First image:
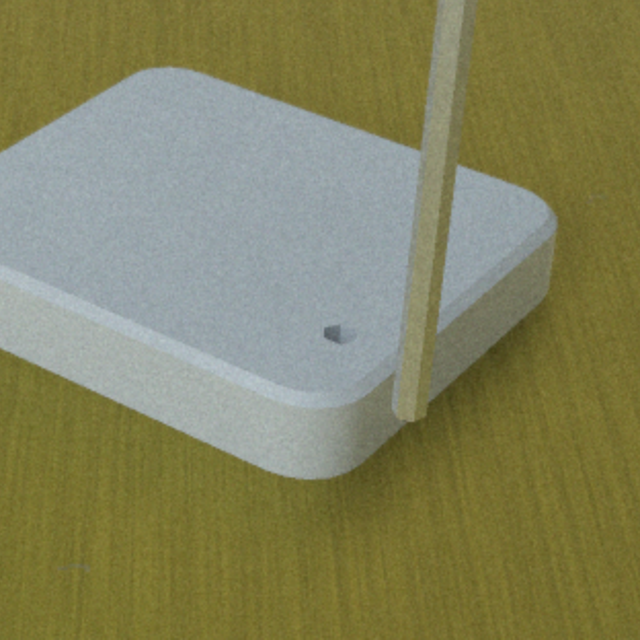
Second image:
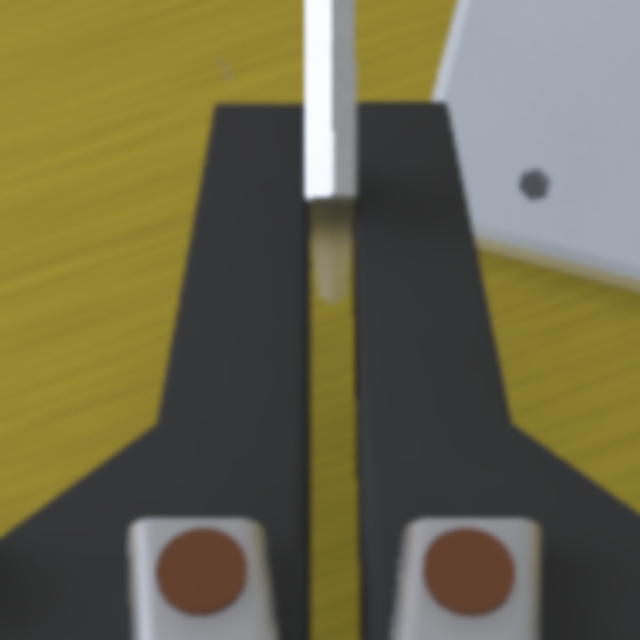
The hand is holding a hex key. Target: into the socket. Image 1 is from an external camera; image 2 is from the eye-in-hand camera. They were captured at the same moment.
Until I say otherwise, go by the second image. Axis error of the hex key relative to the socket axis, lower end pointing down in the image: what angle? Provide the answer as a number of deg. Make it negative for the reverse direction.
0
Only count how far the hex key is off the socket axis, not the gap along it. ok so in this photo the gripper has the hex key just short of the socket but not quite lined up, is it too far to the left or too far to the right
too far to the left
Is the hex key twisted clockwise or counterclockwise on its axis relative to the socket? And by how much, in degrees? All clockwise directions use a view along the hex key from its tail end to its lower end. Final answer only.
16° counterclockwise
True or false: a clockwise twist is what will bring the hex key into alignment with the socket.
True
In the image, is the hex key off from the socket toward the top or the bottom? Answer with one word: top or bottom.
bottom
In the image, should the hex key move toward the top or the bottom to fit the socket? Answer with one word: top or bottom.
top
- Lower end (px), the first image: (408, 413)
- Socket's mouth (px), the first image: (340, 334)
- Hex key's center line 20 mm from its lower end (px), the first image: (430, 230)
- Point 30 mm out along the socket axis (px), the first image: (366, 80)
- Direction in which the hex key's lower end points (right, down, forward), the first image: [-0.02, 0.89, 0.46]
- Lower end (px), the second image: (332, 288)
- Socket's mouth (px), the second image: (535, 184)
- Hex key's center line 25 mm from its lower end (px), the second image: (332, 261)
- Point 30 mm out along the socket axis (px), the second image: (575, 133)
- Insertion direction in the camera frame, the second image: [0.03, 0.23, 0.97]
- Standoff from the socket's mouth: 8 mm
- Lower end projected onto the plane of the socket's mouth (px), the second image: (332, 295)
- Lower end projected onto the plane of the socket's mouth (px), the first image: (400, 482)
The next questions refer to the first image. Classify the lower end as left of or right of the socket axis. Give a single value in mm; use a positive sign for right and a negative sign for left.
7
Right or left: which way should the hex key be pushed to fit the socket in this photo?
It should be pushed to the left.
